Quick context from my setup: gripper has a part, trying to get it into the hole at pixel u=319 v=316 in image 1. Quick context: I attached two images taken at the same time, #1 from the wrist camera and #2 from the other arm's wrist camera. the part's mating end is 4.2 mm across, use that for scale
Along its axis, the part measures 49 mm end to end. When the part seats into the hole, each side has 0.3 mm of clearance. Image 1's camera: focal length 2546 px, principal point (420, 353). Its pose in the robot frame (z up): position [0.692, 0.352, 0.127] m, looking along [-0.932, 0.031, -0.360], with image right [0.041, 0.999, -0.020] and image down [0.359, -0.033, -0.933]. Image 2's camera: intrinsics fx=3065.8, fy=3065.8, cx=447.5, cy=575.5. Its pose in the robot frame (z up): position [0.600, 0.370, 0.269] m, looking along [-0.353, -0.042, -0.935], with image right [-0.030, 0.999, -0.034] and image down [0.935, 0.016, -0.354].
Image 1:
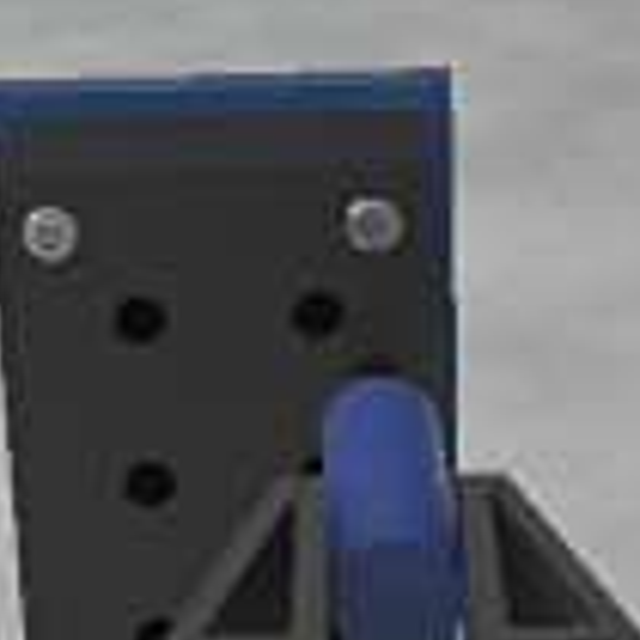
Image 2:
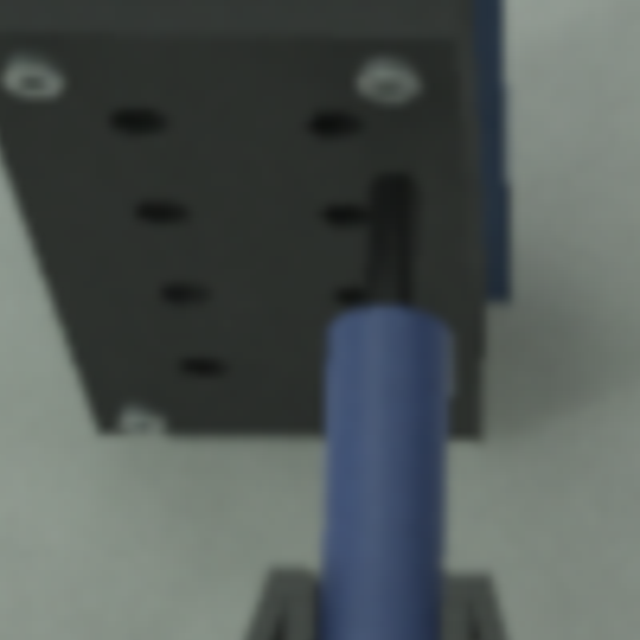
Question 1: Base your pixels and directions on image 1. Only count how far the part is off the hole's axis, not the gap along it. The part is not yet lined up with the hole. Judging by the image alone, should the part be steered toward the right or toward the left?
Toward the left
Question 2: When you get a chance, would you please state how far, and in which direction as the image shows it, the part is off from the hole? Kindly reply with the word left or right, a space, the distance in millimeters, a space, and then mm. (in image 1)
right 4.8 mm
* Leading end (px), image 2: (394, 182)
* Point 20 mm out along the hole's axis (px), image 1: (318, 400)
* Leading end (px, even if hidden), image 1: (374, 375)
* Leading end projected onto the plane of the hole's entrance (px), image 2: (395, 156)
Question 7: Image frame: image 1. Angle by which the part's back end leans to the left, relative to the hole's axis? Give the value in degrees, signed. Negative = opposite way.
-1
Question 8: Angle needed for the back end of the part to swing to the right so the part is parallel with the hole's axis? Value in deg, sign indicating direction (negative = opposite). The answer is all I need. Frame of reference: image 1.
-1
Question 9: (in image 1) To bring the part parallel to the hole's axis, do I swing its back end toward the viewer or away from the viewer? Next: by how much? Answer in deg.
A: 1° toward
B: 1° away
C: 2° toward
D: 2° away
D
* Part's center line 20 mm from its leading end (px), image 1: (382, 455)
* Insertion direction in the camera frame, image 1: [-0.03, -0.36, 0.93]
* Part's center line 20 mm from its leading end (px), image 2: (388, 398)
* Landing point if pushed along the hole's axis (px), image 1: (373, 365)
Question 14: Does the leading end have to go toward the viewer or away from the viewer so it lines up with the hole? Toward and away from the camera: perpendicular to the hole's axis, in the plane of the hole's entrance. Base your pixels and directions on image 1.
Toward
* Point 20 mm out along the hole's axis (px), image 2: (322, 348)
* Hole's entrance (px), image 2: (334, 126)
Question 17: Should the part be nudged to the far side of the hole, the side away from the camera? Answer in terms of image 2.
No
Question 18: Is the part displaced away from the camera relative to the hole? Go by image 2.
Yes
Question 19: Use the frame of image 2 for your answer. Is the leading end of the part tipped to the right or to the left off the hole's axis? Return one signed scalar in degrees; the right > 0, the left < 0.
-1
